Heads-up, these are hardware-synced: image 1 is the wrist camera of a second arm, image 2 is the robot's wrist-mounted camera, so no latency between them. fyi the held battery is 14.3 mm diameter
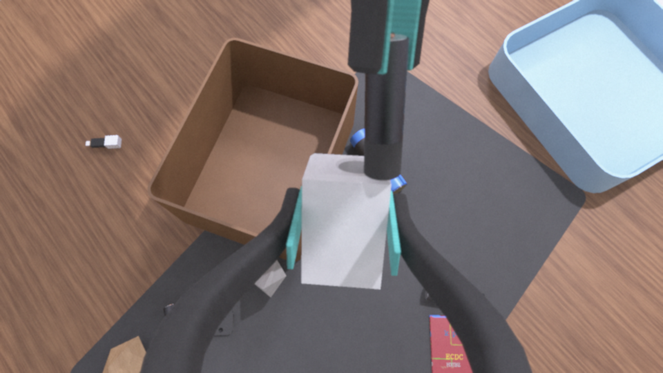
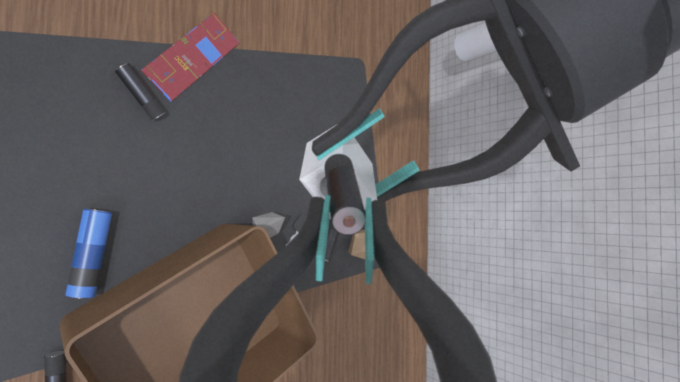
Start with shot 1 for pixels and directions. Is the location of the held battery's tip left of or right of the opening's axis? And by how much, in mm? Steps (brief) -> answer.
Tip at [382, 172], opening at [357, 165]
Gap along the axis ≈ 0.8 mm
Pushed straight in, it lands at [382, 174]
Its miss has a component of 25.0 px right
Scale that way ≈ 2.52 px/mm
Offset = 25.0 / 2.52 = 9.9 mm
Answer: 9.9 mm right

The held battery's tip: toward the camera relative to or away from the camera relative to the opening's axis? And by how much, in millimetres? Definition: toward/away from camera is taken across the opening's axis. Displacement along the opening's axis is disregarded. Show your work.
Shot 1: tip at [382, 172], opening at [357, 165]
Shot 2: tip at [338, 166], opening at [334, 187]
Let g be the gap along the axis, d the offset away from shot 1's camera, and s the offset to the right in shot 1
s ≈ 9.9 mm
In shot 1 it looks -2.3 mm out along the axis: 0.93 g + 0.36 d - 0.01 s = -2.3
In shot 2 it looks 1.4 mm across the axis (right is positive): -0.84 d - 0.55 s = 1.4
Solving: g = 0.8 mm, d = -8.1 mm
Answer: 8.1 mm toward

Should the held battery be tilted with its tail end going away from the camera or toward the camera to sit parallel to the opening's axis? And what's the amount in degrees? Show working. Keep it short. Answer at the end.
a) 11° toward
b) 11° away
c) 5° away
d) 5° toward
If it were straight, the held battery would be seen about 68° from end-on
It's seen about 63° from end-on
Its tail end leans 68 - 63 = 5° toward the camera, so its tip points away from the camera
Answer: c
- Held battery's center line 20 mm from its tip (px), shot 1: [384, 123]
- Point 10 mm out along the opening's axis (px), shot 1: [359, 141]
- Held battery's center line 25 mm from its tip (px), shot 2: [343, 190]
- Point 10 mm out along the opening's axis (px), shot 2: [334, 197]
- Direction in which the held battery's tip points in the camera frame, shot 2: [-0.08, -0.49, 0.87]
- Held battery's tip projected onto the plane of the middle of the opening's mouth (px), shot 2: [338, 165]
